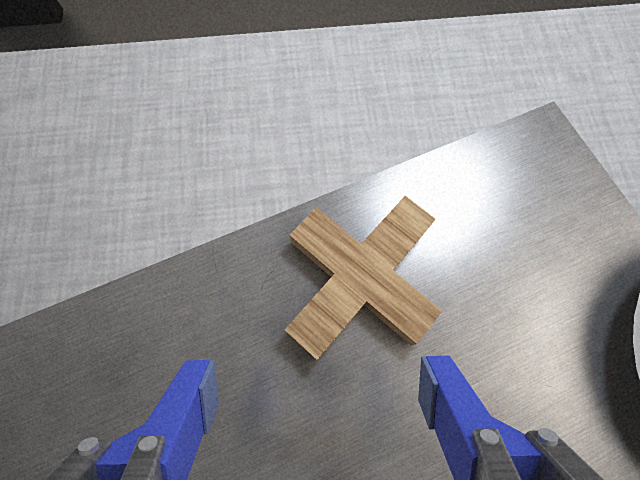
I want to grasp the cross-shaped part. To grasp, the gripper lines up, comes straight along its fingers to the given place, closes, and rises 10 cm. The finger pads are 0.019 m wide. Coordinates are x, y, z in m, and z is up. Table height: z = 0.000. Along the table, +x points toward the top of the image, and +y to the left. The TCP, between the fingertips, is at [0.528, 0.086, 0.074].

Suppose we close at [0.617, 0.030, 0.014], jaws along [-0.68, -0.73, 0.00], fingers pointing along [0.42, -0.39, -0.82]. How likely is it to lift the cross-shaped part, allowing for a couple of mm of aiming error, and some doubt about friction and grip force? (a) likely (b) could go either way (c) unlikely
a
